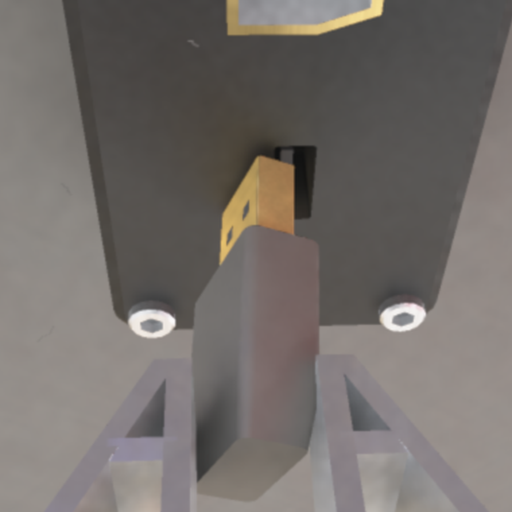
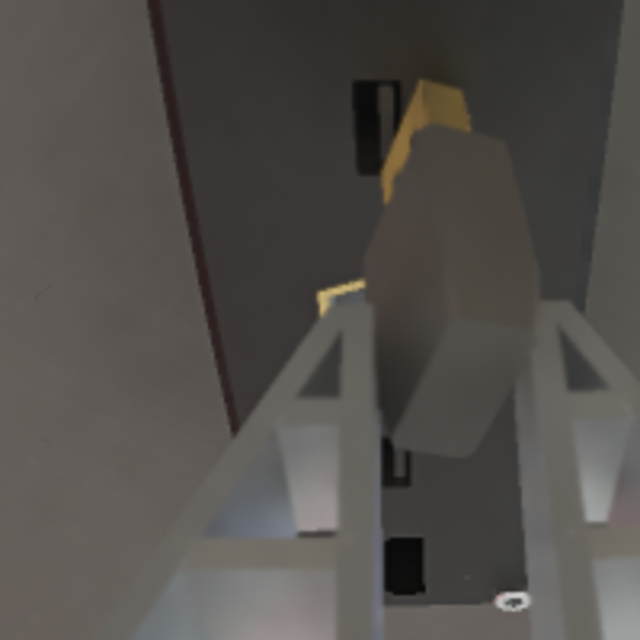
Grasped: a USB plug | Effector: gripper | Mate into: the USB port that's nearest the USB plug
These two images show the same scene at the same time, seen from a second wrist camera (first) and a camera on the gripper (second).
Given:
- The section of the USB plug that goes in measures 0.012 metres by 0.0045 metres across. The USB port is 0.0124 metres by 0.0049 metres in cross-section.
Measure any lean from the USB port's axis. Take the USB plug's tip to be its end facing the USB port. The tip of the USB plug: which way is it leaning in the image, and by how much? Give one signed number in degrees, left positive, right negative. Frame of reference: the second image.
4°
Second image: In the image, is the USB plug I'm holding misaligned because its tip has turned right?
No
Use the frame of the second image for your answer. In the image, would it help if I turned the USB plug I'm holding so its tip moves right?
Yes
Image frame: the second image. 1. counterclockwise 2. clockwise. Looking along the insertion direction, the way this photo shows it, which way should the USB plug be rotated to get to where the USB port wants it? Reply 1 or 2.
1
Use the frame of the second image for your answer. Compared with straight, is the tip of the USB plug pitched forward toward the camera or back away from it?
The tip is pitched back away from the camera.
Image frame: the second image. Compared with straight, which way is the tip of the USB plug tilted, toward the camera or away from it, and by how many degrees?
Away from the camera, 5°
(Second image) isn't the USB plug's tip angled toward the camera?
no
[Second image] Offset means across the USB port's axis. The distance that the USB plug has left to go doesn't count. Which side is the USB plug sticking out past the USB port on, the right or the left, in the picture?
right
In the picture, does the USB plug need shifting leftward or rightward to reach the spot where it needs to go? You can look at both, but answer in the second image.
It needs shifting leftward.
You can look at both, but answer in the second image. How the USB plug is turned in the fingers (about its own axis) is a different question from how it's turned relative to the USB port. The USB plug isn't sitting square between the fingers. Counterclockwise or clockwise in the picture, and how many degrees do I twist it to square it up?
Counterclockwise, 21°
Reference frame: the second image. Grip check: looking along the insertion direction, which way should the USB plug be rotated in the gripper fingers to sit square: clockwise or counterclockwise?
Counterclockwise
